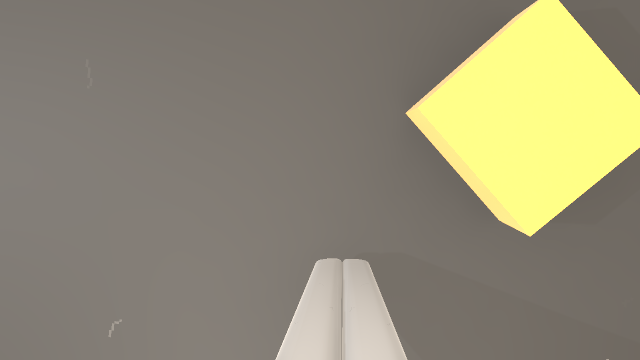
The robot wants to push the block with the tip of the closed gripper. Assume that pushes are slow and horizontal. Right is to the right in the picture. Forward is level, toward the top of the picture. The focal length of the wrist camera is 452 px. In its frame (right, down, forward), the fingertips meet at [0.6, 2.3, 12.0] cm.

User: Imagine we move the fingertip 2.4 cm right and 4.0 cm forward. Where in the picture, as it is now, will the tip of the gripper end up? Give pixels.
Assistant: [438, 113]

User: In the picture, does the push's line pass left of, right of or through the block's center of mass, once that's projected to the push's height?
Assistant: Left of it

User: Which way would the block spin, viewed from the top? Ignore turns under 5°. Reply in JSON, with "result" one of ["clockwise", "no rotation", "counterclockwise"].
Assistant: {"result": "clockwise"}

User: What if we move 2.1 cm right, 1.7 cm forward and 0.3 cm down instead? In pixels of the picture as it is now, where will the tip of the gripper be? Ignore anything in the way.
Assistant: [420, 201]

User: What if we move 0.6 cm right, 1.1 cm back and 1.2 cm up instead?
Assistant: [366, 324]

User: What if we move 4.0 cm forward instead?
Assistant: [342, 113]

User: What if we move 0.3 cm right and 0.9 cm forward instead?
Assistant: [353, 235]

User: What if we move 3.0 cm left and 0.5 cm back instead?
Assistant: [230, 282]
